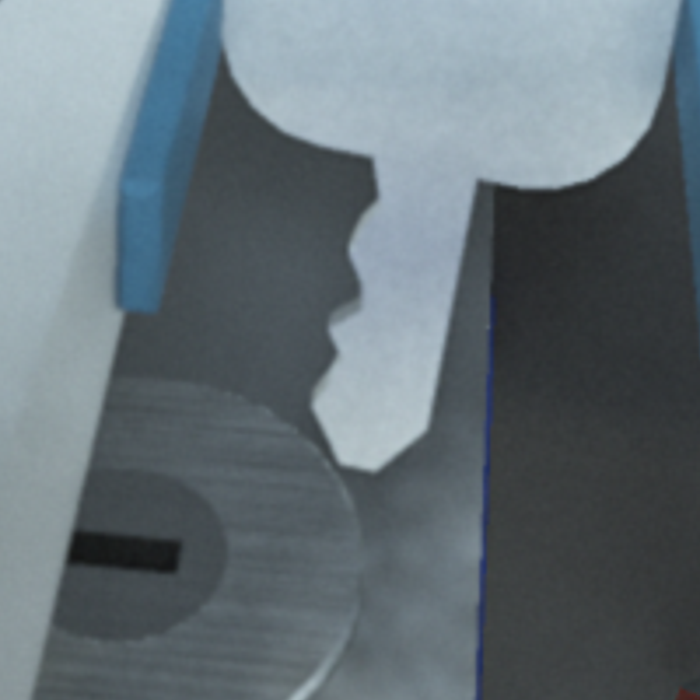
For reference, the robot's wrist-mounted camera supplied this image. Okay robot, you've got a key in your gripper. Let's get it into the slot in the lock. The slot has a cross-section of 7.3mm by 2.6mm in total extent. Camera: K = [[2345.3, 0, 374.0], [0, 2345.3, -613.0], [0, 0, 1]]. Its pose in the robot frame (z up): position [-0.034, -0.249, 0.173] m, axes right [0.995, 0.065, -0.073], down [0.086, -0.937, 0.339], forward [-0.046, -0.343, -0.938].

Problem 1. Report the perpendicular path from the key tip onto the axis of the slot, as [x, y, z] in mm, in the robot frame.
[-14.1, -0.2, 0.2]

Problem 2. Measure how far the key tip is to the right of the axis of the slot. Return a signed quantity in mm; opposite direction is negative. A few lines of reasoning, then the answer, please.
Tip at (358, 458), slot at (120, 552)
Gap along the axis ≈ 8.9 mm
Pushed straight in, it lands at (351, 572)
Its miss has a component of 231.7 px to the right
Scale that way ≈ 16.51 px/mm
Offset = 231.7 / 16.51 = 14.0 mm
So: +14.0

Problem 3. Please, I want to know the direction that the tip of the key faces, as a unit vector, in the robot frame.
[-0.11, -0.93, 0.35]

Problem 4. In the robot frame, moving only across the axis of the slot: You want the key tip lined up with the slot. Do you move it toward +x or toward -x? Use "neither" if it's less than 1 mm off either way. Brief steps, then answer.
Move to the right ≈ -14.0 mm, along [1.00, 0.02, -0.10]
Move further from the camera ≈ 1.2 mm, along [-0.10, 0.00, -1.00]
x: -14.0 × 1.0 + 1.2 × -0.1 = -14.1 mm
So: -x

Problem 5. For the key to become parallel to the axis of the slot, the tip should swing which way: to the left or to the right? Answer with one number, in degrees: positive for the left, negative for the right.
-9

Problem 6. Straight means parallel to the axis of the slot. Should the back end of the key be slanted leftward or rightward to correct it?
It should be slanted leftward.

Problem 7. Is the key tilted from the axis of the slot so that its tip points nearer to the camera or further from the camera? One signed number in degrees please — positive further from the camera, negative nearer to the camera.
-20

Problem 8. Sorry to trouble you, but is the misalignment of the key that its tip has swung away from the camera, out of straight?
No

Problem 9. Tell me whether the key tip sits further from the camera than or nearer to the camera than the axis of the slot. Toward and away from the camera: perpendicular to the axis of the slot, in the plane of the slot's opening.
Nearer

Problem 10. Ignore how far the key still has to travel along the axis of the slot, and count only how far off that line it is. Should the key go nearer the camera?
No

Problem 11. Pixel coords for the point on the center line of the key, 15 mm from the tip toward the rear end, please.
(408, 209)

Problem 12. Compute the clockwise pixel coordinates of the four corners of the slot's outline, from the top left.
(65, 529), (183, 540), (176, 575), (57, 563)

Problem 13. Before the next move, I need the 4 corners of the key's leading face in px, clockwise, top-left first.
(341, 445), (376, 452), (375, 470), (340, 463)

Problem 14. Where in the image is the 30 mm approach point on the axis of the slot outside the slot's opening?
(127, 143)

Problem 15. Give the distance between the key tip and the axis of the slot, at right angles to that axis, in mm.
14.1
